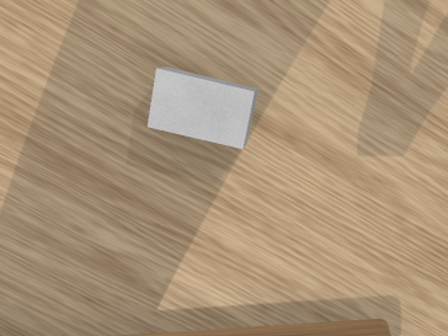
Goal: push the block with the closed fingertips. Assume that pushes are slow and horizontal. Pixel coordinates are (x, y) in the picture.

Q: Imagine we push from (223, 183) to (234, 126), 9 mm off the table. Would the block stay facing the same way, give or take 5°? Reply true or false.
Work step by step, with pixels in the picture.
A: In the picture, it goes mostly up.
The center of mass is at (204, 107).
The push's line passes right of the center of mass.
Pushing up, right of the center of mass, turns it counterclockwise.
Answer: false
